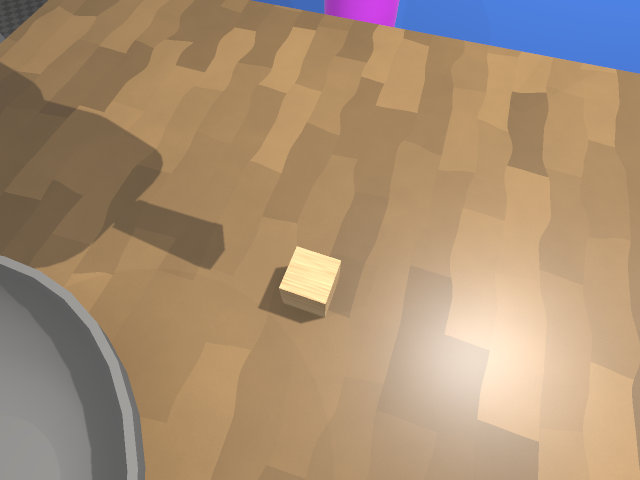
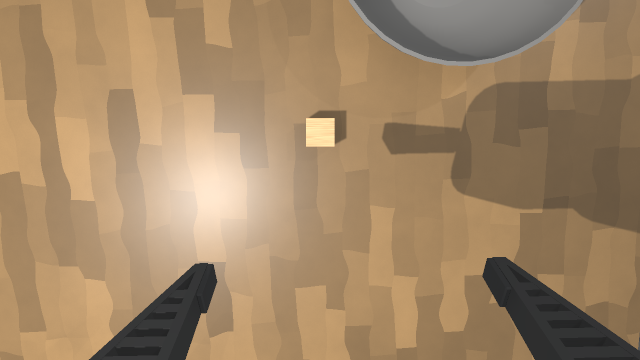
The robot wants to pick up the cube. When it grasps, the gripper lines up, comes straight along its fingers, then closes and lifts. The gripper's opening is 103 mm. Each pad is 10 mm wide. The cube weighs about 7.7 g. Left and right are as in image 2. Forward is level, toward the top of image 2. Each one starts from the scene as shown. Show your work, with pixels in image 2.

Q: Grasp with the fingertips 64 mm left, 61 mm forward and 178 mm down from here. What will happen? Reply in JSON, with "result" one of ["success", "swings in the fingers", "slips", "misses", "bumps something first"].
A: Open fingertips: [198, 119] and [319, 116]
Their height above the table: 10 mm
Way in: a finger hits the cube at [321, 128].
Answer: {"result": "bumps something first"}

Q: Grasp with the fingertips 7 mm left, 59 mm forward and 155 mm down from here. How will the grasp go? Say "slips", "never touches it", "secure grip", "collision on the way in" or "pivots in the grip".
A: Open fingertips: [260, 122] and [390, 119]
Their height above the table: 33 mm
Way in: clear.
Between the pads: nothing. They close 8 mm short of it.
Answer: never touches it

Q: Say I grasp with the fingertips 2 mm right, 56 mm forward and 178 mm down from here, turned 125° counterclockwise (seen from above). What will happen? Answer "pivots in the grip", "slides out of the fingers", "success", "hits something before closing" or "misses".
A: Open fingertips: [299, 74] and [370, 172]
Their height above the table: 9 mm
Way in: clear.
The fingers overlap it by 14 mm from their tips.
They meet a corner or a slope.
That's too steep for friction to hold.
Answer: slides out of the fingers

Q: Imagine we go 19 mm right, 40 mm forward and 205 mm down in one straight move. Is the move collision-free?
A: Path of the gripper's tip: [349, 269] to [352, 142]
Height above the table: 188 mm to -17 mm
After 192 mm, a finger hits the table at [412, 150].
Answer: No.
